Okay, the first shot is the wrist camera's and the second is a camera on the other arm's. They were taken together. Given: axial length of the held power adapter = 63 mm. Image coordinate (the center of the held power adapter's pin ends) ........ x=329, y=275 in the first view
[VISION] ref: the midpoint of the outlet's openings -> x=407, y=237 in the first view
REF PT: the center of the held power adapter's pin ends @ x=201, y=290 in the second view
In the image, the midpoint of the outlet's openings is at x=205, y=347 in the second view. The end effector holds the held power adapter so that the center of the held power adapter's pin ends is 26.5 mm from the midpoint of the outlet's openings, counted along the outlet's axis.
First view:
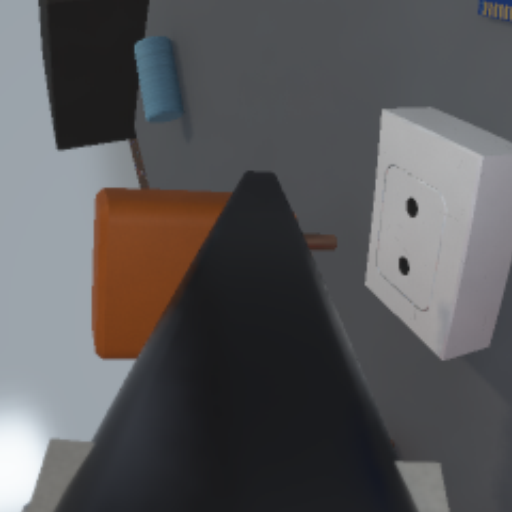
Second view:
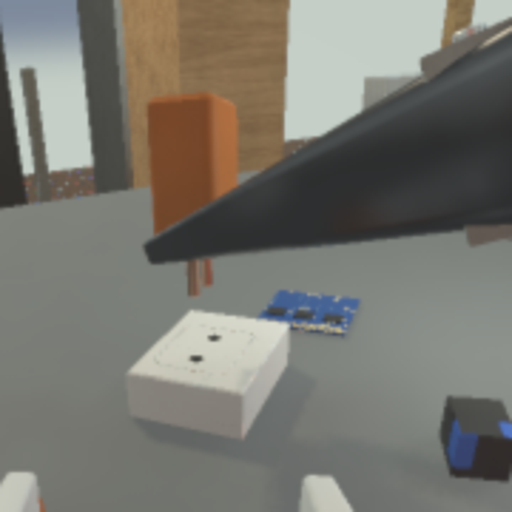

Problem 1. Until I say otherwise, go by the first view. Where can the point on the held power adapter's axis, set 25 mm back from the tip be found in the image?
x=242, y=274

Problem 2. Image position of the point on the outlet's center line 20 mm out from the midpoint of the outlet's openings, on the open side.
x=348, y=247

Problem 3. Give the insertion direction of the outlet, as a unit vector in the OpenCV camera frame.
[0.94, -0.20, 0.27]

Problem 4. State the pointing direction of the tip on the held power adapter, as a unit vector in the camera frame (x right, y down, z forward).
[0.96, -0.01, 0.30]

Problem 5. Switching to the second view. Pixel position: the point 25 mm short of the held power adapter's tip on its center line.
x=198, y=219

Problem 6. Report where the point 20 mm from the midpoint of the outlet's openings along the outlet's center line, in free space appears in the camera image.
x=204, y=300

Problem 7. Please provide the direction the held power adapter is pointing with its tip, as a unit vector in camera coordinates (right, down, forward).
[0.05, 0.95, 0.30]

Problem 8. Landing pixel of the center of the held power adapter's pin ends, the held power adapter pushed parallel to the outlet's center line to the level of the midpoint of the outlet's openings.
x=202, y=356

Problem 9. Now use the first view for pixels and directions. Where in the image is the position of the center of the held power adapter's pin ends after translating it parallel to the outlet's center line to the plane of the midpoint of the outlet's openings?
x=407, y=260

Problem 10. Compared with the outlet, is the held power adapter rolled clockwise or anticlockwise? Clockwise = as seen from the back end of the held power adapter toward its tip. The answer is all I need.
anticlockwise

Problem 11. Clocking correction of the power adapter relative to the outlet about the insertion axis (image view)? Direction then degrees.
CW 8 deg

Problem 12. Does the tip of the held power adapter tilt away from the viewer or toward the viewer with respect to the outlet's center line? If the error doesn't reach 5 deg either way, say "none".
none

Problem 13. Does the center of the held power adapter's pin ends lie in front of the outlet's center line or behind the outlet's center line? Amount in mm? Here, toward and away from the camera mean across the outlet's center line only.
2.5 mm behind

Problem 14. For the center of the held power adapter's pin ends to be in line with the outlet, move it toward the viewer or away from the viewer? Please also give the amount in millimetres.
2.5 mm toward

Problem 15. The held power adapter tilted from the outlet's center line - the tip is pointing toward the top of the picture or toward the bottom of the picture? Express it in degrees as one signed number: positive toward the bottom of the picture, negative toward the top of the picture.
11

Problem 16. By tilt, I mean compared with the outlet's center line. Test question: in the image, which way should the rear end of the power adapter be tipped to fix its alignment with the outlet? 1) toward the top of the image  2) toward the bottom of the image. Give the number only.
2

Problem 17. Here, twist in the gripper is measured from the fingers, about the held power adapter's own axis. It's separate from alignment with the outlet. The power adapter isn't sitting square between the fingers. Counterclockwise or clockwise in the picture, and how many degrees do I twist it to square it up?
Clockwise, 15°

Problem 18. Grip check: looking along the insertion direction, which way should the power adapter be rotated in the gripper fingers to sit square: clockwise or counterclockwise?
Clockwise

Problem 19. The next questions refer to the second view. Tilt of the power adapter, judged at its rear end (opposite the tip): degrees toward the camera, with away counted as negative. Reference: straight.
-11°

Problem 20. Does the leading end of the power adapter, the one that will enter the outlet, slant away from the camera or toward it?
toward
